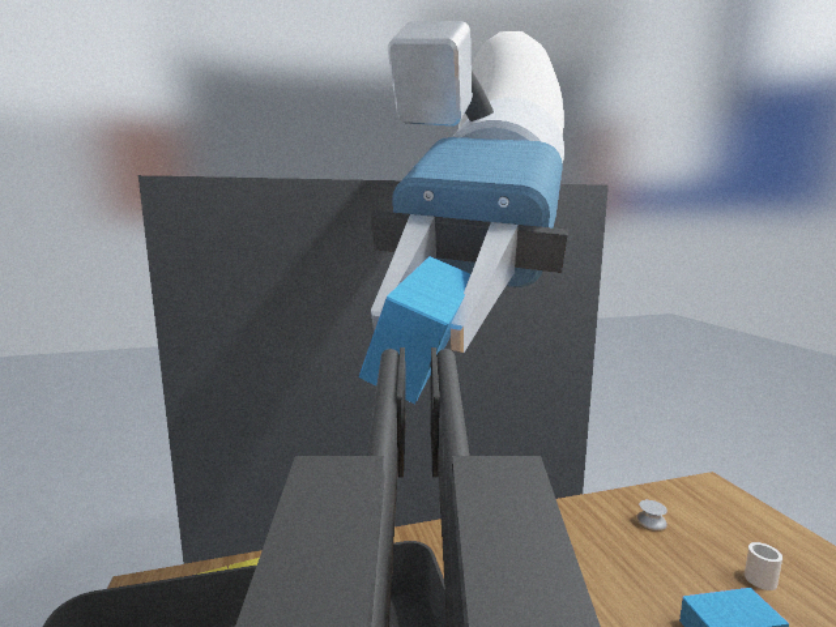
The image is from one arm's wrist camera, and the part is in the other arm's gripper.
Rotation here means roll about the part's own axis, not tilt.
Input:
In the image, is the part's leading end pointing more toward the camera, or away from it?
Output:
toward

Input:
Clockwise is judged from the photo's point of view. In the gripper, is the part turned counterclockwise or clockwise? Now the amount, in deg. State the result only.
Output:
clockwise, 17°

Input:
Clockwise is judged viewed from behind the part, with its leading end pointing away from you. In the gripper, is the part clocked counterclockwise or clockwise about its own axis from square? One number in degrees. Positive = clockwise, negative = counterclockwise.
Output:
-17
